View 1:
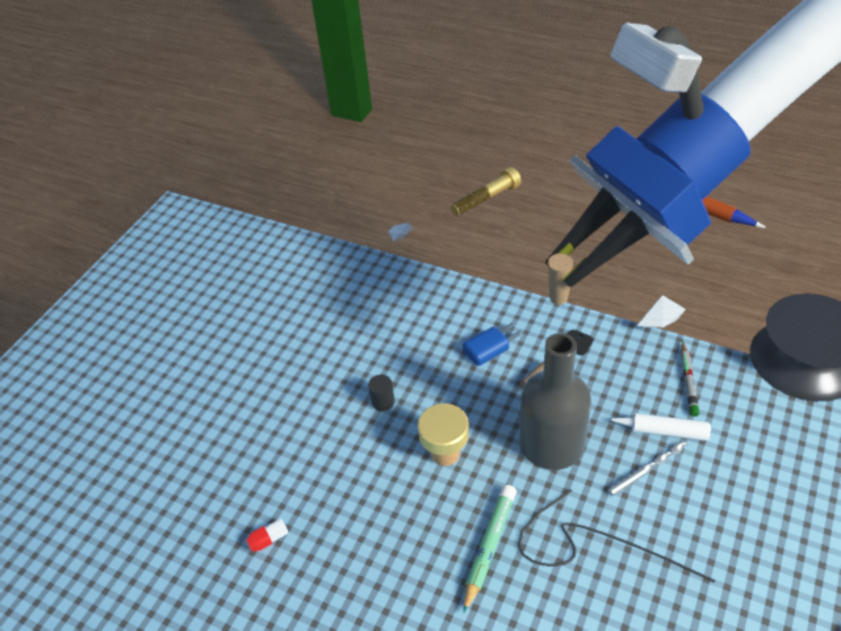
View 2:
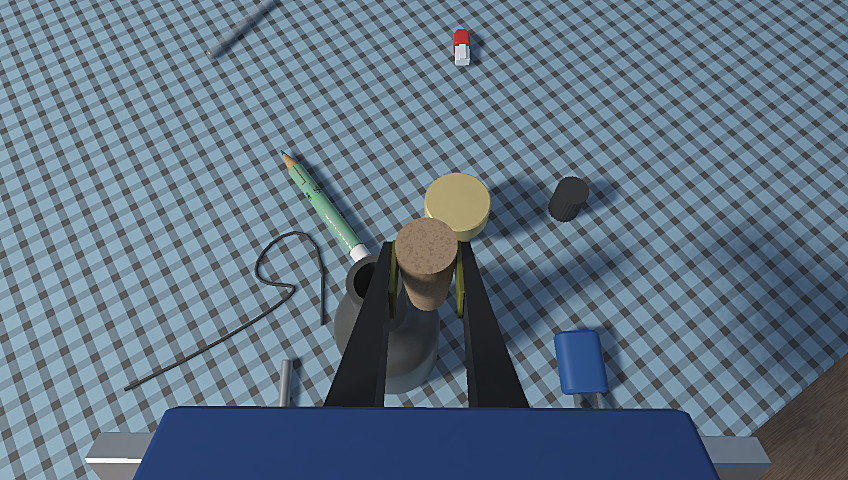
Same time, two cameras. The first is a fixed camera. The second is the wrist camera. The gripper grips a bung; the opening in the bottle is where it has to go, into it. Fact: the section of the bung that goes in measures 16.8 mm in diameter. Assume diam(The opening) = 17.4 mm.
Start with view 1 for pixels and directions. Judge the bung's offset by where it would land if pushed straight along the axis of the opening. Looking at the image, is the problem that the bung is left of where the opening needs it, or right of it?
It's left of it.
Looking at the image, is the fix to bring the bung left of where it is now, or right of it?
The fix is to bring it right.
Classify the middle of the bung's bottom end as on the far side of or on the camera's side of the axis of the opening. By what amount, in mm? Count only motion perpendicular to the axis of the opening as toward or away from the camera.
Far side, 24.9 mm
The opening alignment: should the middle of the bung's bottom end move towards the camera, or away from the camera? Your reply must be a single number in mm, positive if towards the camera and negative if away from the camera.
24.9
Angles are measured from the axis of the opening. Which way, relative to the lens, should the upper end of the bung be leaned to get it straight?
Away from the lens
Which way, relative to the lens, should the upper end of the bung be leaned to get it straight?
Away from the lens
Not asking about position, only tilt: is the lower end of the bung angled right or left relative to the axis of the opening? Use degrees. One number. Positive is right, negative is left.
1
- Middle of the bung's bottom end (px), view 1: (558,298)
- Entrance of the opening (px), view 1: (560,344)
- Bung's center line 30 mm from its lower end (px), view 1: (560,271)
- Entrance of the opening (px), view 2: (374,281)
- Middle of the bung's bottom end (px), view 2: (427,292)
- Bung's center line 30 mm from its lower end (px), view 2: (426,258)
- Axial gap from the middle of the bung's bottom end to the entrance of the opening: 24.9 mm
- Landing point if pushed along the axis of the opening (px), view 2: (427,311)
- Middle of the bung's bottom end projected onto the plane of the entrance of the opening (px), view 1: (556,319)
